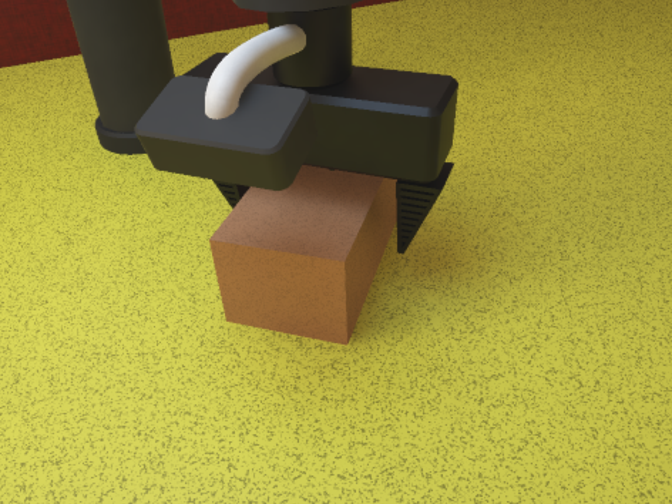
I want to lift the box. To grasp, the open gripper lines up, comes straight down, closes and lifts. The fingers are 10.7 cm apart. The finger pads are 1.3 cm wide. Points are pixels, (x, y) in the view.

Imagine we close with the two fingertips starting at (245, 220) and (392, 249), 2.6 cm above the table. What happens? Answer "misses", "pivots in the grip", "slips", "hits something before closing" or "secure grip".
secure grip
